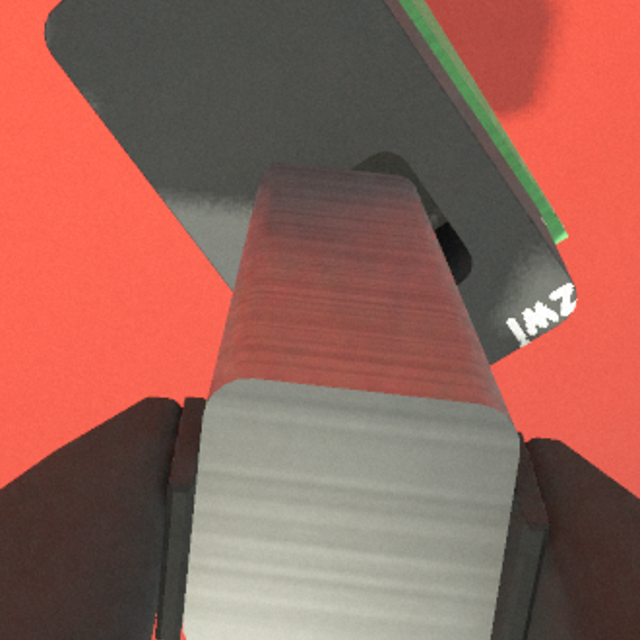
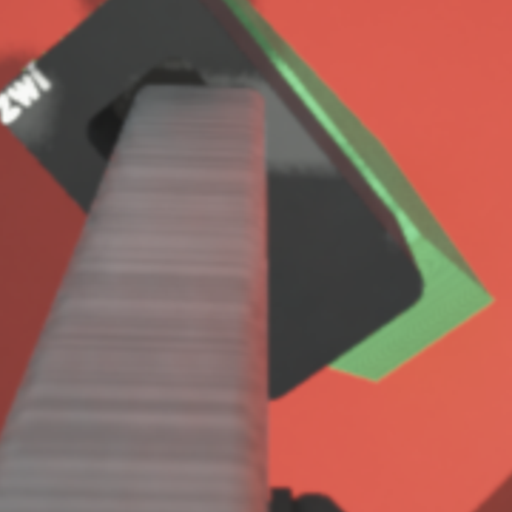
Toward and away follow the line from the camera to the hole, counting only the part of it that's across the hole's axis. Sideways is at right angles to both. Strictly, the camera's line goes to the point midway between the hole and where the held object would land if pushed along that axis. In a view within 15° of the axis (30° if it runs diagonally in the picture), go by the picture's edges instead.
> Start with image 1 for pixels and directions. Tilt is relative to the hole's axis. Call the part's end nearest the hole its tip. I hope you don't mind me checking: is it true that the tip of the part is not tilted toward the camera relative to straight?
Yes

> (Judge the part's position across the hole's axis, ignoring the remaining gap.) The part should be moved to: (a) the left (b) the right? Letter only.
b

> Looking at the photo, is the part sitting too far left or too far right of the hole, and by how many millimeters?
Too far left, 5.9 mm

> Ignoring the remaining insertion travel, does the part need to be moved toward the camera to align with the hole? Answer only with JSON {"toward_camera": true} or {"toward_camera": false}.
{"toward_camera": false}
